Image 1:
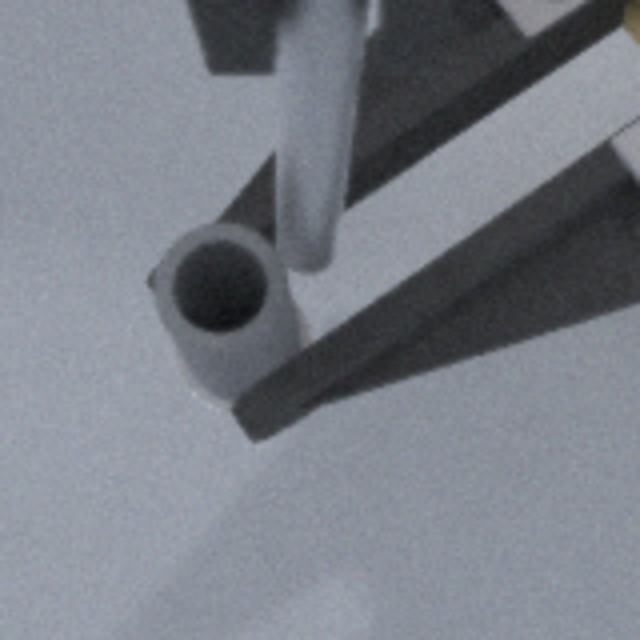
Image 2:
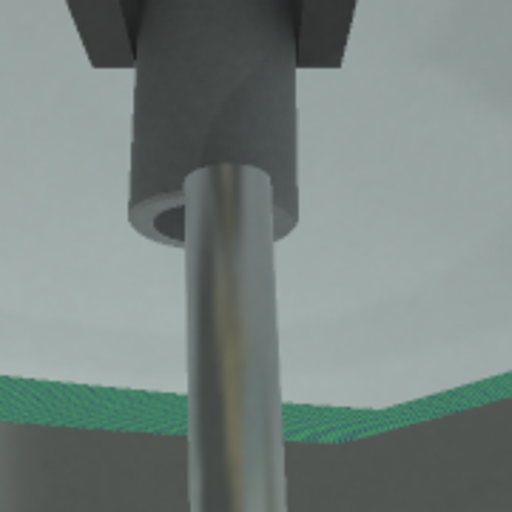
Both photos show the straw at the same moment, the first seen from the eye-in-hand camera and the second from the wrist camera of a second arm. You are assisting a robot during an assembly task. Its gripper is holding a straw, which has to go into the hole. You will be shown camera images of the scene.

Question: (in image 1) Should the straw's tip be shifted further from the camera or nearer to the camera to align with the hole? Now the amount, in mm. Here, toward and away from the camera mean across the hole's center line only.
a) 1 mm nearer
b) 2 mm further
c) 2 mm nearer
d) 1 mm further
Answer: c

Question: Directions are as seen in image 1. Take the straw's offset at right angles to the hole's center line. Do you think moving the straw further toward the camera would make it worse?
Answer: No

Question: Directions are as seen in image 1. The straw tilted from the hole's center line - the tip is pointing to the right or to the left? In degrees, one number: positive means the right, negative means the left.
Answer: -3

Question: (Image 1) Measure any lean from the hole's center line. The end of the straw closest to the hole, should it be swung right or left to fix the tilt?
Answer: It should be swung right.

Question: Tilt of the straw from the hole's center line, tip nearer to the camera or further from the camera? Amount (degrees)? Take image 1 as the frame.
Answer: 1 deg further

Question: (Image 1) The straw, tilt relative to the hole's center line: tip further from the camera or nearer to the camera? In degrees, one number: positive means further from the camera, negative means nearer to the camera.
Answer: 1
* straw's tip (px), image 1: x=307, y=244
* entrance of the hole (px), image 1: x=220, y=286
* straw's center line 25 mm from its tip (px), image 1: x=311, y=174
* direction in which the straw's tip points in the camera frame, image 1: [-0.06, 0.29, 0.95]
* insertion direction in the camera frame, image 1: [0.00, 0.30, 0.96]
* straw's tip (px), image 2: x=227, y=182
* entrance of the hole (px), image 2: x=213, y=224
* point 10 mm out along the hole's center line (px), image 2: x=211, y=327
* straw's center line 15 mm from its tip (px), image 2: x=232, y=353
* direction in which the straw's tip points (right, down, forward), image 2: [-0.04, -0.90, 0.43]
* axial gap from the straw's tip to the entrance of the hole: 0 mm
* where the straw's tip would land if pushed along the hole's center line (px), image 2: x=227, y=178
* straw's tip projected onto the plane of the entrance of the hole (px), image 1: x=307, y=245

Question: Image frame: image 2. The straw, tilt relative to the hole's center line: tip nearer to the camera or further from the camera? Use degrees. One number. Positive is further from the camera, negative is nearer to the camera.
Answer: 3

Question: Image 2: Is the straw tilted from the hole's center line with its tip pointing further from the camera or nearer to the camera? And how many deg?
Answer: 3 deg further
